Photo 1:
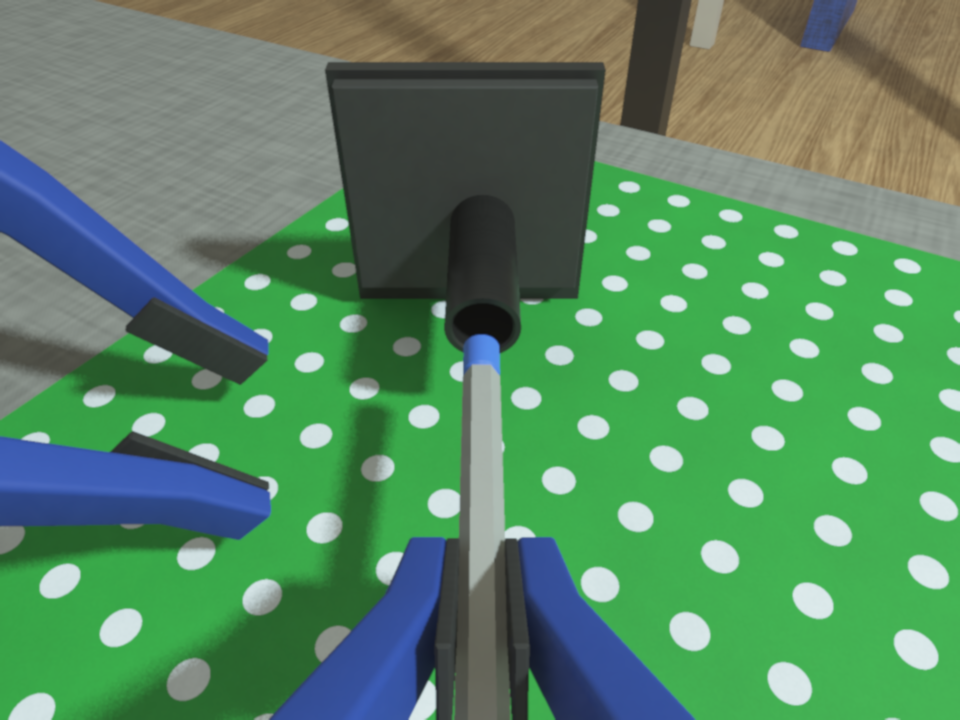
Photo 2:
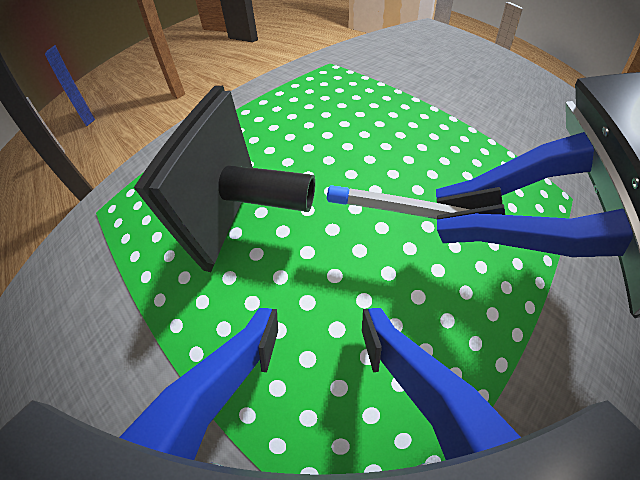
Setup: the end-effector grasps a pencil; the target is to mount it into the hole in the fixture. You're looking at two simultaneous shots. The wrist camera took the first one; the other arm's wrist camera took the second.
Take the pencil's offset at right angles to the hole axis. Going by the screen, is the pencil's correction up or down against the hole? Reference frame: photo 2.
The correction is down on the screen.

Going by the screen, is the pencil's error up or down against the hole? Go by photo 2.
The error is up on the screen.

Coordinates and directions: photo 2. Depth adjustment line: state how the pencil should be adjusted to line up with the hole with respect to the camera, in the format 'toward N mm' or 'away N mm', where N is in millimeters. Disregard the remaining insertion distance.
away 2 mm

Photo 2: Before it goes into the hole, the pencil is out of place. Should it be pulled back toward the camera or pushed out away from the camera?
Pushed out
